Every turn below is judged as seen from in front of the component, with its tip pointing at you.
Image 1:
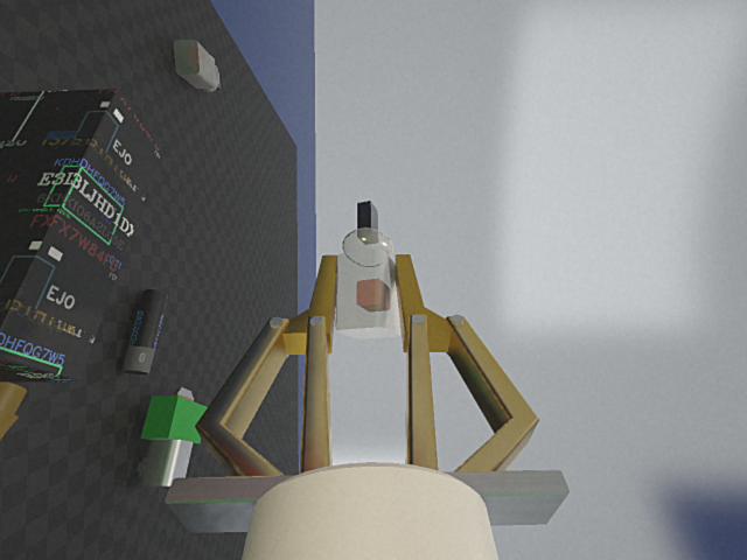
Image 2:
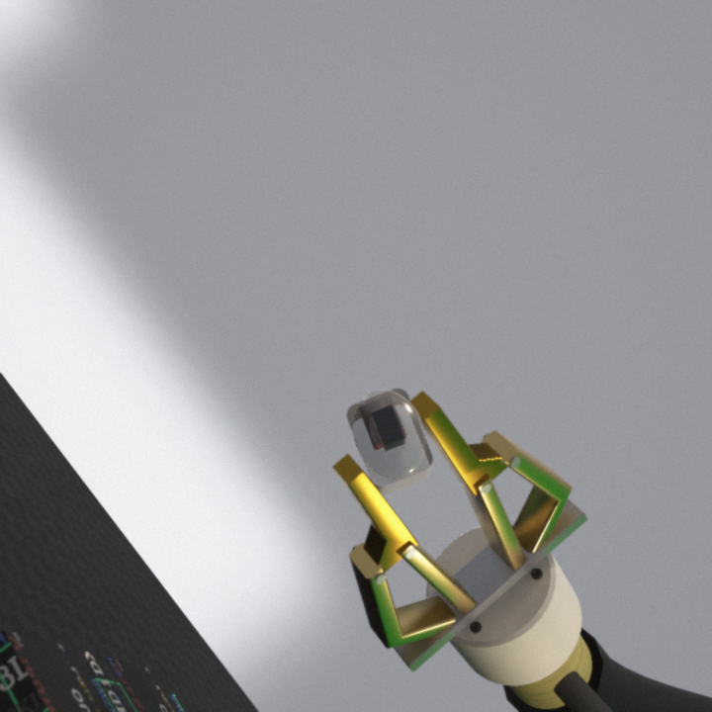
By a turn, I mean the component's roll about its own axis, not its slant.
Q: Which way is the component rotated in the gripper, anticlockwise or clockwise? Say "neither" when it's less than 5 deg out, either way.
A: Clockwise

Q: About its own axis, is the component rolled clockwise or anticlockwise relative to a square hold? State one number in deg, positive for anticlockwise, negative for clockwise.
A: -19
